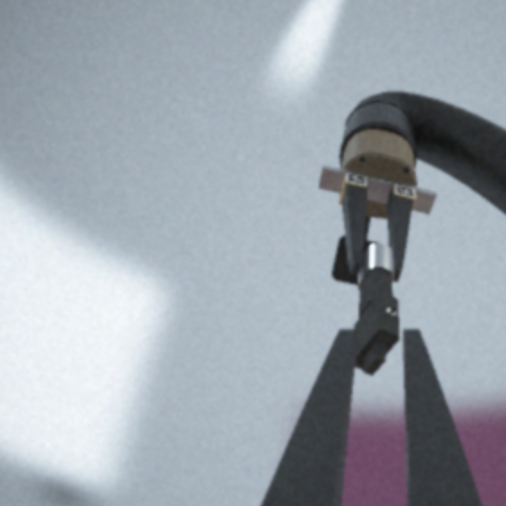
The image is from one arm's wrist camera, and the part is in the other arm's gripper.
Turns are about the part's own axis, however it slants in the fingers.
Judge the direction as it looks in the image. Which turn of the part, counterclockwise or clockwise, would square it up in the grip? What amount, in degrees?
counterclockwise, 15.9 deg
